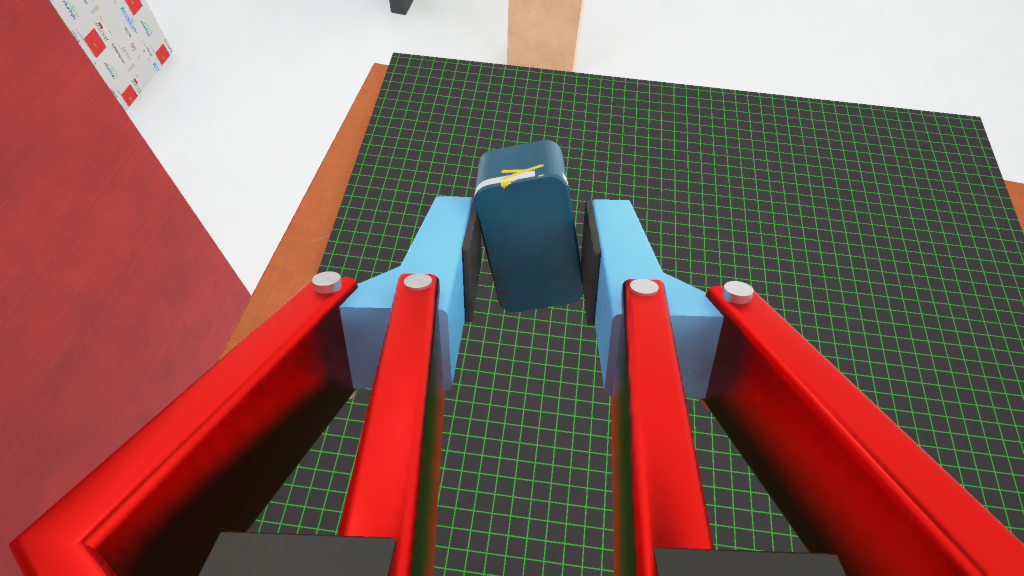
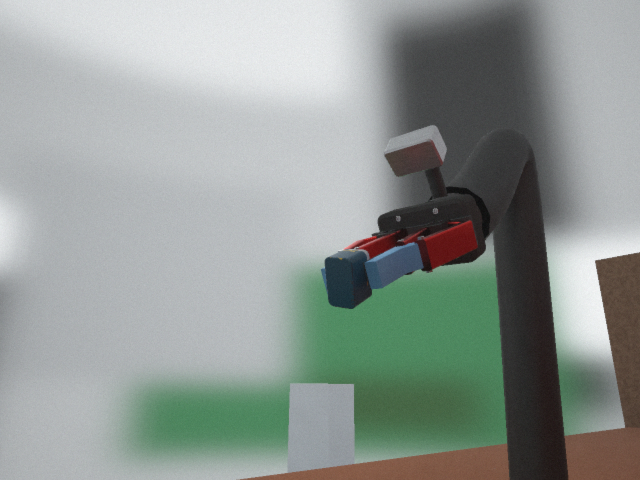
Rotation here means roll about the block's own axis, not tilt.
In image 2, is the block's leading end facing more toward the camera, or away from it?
Toward

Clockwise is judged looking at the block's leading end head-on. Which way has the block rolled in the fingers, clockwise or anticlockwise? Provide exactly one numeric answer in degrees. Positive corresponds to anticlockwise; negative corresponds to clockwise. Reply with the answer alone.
-12

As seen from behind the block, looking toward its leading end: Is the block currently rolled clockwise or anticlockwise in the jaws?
Anticlockwise

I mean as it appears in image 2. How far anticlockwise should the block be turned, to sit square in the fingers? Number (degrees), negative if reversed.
+12

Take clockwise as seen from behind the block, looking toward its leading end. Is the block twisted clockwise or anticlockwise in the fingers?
Anticlockwise
